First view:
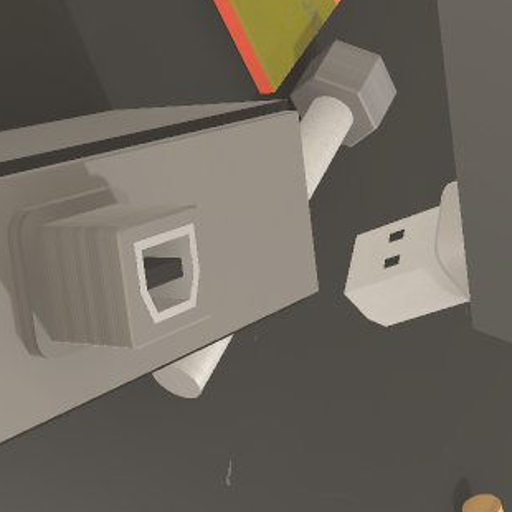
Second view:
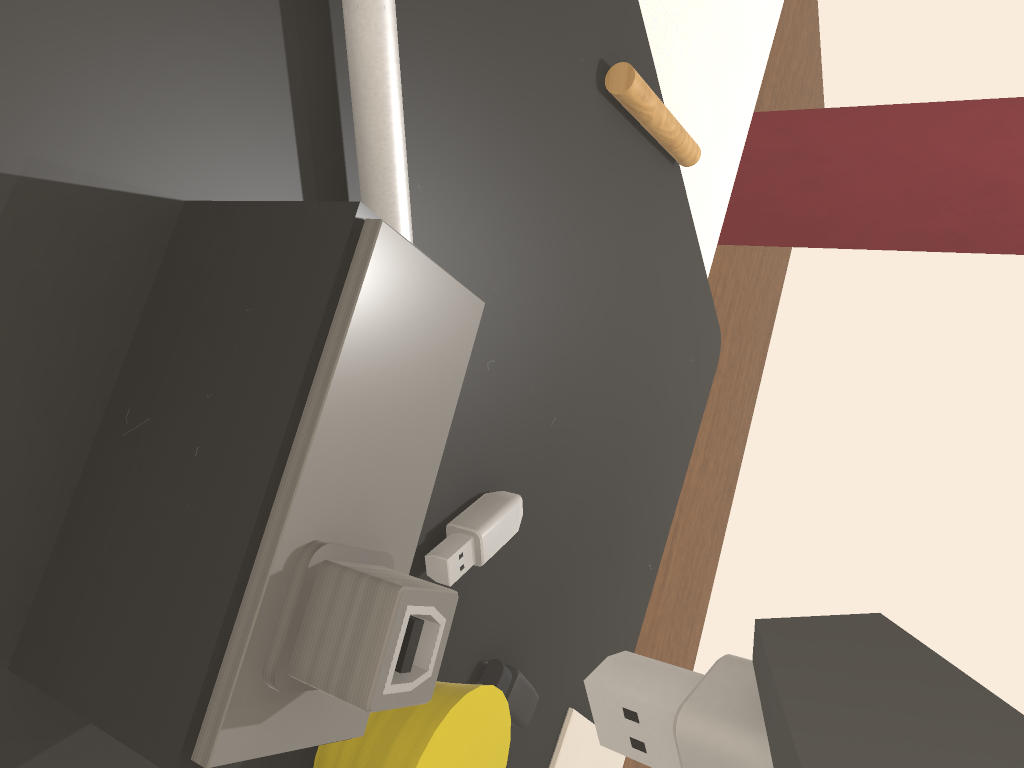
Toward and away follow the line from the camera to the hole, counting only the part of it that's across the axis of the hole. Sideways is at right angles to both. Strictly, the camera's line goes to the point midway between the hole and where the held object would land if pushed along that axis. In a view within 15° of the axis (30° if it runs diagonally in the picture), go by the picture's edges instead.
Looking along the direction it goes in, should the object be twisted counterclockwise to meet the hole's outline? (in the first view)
No.
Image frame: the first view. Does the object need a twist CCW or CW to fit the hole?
It needs a 37° twist CW.
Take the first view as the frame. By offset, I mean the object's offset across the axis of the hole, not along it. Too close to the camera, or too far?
Too far.
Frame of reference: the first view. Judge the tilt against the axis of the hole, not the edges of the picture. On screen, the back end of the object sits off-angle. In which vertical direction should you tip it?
Down
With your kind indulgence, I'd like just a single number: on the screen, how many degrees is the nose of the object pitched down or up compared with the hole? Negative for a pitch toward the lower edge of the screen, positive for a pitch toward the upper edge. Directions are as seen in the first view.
-18°
